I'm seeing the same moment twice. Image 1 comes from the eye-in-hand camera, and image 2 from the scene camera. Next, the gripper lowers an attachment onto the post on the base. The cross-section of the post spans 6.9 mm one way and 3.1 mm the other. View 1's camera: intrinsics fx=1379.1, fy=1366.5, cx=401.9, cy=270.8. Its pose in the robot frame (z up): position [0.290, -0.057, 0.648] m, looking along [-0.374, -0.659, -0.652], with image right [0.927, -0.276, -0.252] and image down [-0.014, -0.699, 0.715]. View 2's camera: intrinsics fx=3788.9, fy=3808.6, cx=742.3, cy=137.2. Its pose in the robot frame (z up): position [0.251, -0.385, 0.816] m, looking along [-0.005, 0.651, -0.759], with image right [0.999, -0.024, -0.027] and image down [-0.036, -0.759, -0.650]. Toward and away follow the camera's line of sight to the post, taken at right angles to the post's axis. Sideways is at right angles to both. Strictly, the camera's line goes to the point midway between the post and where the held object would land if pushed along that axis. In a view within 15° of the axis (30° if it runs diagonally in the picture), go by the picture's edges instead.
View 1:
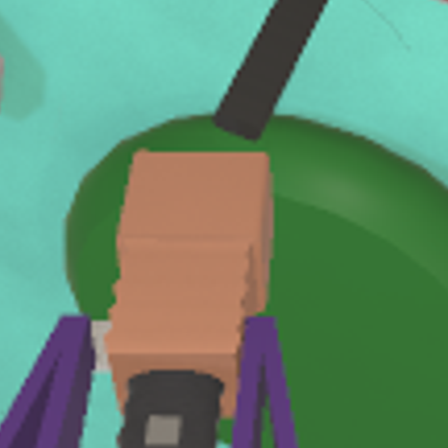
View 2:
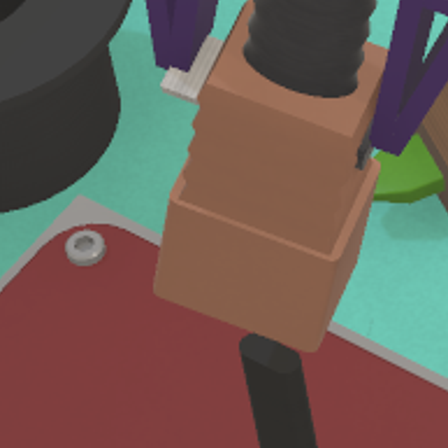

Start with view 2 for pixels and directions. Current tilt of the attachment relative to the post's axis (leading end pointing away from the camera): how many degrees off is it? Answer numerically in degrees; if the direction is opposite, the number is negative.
6
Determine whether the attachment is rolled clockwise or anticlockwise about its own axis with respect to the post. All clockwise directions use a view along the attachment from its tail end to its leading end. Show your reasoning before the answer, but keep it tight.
Across its leading end, its midline runs from (174, 245) to (337, 306)
Matched to the post, that would run from (186, 228) to (326, 323)
So it's rolled about 16° anticlockwise
Final answer: Anticlockwise
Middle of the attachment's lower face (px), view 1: (205, 188)
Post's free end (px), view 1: (236, 127)
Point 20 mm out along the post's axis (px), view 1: (182, 231)
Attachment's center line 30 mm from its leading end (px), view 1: (178, 370)
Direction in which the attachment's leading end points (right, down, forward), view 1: [0.00, -0.72, 0.69]
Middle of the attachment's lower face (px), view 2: (256, 275)
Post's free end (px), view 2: (269, 353)
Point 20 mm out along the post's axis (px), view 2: (244, 223)
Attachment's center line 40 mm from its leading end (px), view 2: (312, 11)
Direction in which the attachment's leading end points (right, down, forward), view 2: [-0.22, 0.60, 0.77]
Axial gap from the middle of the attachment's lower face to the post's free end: 12.1 mm
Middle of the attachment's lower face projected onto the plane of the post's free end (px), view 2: (271, 353)
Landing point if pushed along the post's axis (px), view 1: (237, 126)
